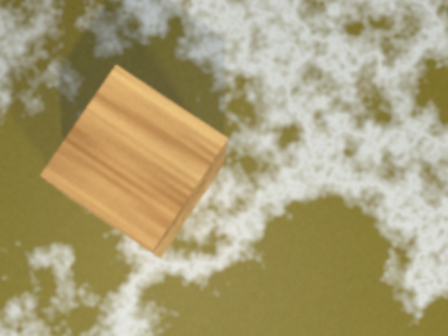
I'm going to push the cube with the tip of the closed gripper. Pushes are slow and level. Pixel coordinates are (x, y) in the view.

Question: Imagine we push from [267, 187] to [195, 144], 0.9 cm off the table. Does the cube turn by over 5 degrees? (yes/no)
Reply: yes
